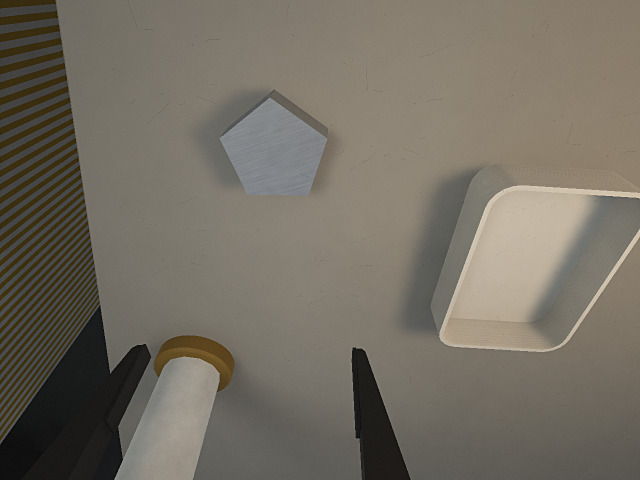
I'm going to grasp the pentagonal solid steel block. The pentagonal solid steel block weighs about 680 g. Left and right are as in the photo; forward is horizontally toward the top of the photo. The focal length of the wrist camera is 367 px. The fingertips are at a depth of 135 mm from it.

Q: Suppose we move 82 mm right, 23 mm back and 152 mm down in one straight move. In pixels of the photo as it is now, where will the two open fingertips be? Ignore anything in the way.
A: (350, 204) and (452, 204)

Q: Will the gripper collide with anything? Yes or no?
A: No

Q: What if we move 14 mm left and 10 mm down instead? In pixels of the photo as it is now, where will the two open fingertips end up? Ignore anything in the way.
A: (125, 327) and (315, 330)

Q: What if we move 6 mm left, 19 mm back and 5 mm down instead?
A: (151, 371) and (334, 374)

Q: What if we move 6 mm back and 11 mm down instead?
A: (164, 337) and (349, 340)

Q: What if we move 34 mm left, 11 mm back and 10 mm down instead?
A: (85, 344) and (266, 347)

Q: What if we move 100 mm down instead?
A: (217, 211) and (344, 212)

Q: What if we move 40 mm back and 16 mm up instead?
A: (159, 447) and (348, 451)

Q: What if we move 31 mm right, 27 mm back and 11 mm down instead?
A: (247, 370) and (420, 373)
